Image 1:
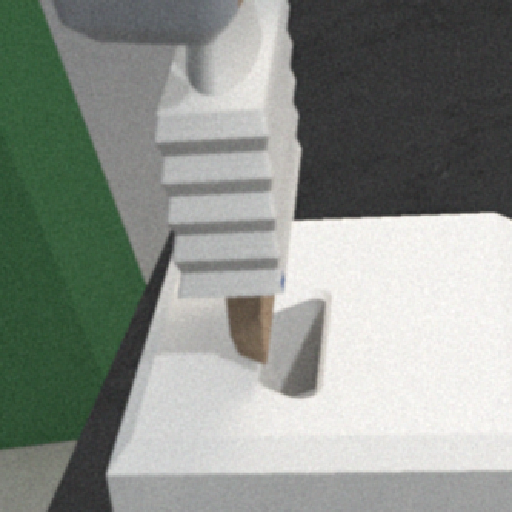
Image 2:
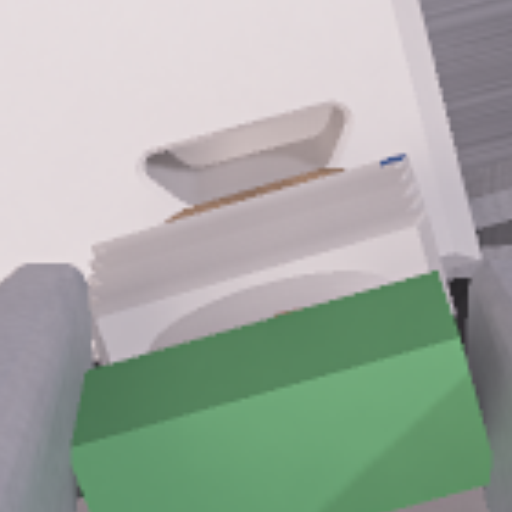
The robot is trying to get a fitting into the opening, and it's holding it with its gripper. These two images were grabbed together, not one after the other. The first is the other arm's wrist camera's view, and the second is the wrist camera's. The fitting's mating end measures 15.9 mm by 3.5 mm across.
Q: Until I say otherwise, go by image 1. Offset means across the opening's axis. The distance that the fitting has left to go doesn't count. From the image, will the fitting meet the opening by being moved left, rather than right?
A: No
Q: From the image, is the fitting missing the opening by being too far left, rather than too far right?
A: Yes
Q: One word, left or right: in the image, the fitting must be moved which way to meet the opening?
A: right
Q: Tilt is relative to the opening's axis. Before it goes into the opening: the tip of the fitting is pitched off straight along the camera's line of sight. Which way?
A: Away from the lens
